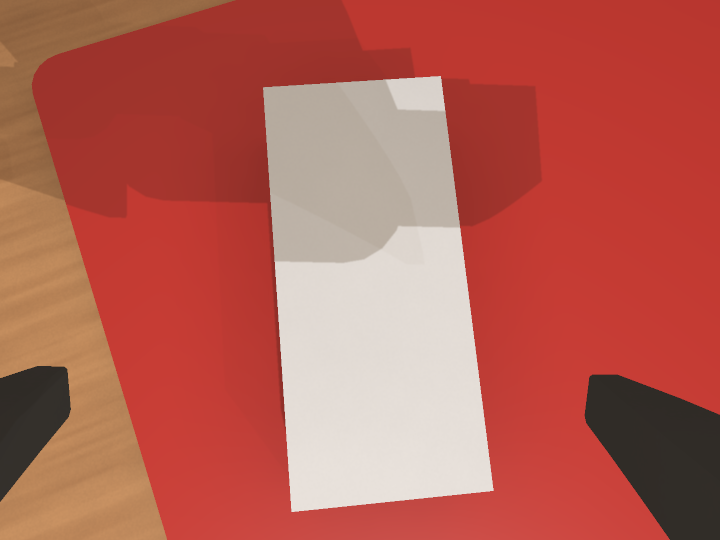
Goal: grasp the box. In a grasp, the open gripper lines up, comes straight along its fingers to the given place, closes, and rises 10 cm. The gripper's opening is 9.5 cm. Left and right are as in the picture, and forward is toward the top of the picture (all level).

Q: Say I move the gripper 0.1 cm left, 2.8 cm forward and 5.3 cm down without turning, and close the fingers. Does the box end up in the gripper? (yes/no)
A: yes

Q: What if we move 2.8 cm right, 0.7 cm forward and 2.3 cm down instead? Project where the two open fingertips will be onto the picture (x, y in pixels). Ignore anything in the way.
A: [243, 356] and [665, 363]

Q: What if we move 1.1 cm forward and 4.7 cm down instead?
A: [148, 349] and [512, 355]

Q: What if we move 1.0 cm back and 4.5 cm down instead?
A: [140, 432] and [518, 436]

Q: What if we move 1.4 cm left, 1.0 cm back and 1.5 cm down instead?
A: [26, 440] and [494, 444]

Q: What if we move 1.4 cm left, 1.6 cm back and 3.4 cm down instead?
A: [63, 463] and [476, 467]

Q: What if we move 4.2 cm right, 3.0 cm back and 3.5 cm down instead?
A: [306, 524] and [710, 526]

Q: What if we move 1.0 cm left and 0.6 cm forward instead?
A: [15, 353] and [530, 361]
